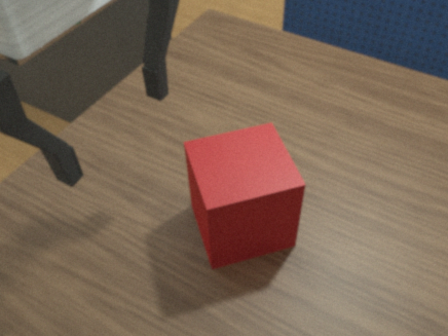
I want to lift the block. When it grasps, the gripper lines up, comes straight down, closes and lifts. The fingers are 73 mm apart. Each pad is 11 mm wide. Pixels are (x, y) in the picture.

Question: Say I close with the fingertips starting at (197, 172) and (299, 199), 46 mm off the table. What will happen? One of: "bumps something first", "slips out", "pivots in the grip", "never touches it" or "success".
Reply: bumps something first
